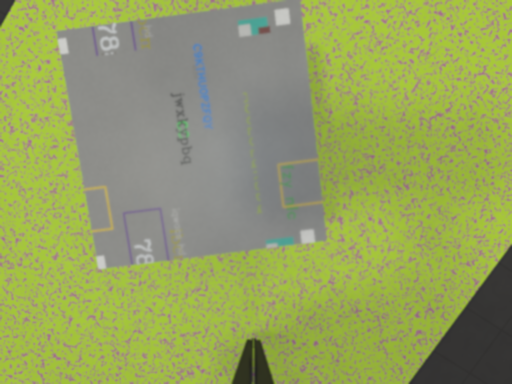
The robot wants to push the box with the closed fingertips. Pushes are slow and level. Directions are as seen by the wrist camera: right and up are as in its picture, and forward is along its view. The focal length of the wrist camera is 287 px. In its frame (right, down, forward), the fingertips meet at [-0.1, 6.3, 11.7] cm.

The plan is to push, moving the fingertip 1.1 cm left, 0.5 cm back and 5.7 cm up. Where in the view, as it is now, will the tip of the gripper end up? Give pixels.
[225, 207]

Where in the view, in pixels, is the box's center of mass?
[207, 144]

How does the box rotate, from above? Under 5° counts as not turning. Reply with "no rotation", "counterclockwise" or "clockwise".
no rotation
